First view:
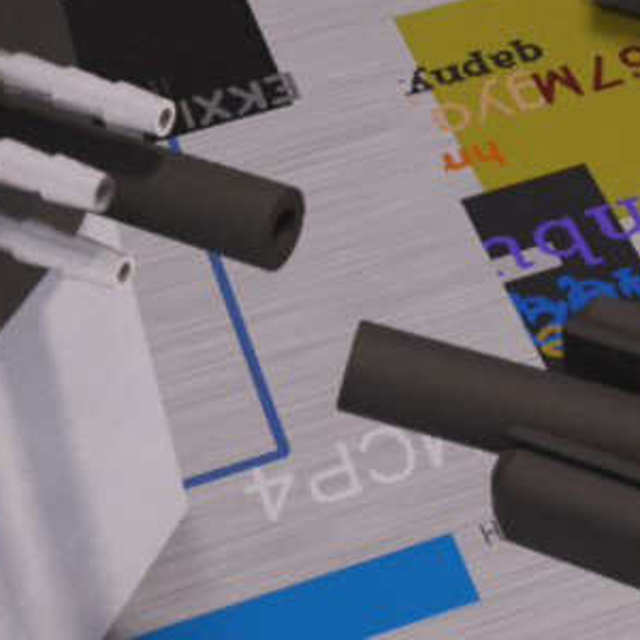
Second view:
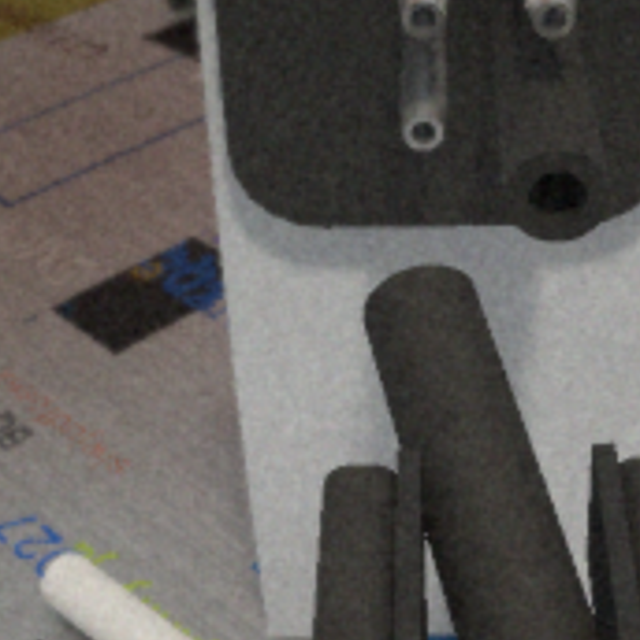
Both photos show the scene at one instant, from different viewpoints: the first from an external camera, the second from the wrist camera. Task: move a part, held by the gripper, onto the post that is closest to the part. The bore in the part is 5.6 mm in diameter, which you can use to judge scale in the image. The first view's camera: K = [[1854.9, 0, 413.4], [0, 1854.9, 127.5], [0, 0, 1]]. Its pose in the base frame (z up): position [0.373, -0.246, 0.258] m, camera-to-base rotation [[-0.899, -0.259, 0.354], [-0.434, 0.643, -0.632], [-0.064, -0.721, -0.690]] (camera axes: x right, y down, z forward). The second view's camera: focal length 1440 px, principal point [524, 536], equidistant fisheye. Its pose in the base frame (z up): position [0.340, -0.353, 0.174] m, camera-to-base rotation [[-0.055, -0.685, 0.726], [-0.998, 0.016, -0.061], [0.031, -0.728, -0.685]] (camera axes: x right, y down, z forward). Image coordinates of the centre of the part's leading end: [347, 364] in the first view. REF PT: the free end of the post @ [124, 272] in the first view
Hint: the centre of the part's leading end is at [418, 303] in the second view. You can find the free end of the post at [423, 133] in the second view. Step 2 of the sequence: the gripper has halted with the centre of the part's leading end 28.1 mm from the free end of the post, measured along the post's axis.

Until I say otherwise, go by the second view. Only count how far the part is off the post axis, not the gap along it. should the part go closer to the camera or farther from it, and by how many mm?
closer to the camera, 2 mm
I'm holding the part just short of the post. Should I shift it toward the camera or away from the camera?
I should shift it toward the camera.
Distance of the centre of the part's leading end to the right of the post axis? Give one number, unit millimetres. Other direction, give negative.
0
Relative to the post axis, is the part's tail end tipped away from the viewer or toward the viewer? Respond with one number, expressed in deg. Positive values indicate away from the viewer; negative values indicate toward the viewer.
14
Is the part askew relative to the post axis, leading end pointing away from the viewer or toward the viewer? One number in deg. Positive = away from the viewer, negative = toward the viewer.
-14
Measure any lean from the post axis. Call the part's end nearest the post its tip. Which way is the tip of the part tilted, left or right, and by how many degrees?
Left, 14 degrees
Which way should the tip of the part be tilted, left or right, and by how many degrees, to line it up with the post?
Right, 14 degrees
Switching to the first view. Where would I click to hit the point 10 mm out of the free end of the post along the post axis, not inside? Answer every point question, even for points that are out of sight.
[201, 298]
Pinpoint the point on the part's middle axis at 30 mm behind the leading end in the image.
[620, 439]
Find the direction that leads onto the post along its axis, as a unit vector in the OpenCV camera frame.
[-0.90, -0.26, 0.35]
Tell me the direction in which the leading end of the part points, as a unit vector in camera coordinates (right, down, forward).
[-0.96, -0.26, 0.03]
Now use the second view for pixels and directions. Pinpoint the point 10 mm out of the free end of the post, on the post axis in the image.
[423, 180]
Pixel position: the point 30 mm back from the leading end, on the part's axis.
[514, 594]
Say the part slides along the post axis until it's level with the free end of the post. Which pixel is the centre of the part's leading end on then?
[420, 151]
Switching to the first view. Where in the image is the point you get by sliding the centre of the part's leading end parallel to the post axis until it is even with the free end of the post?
[125, 287]
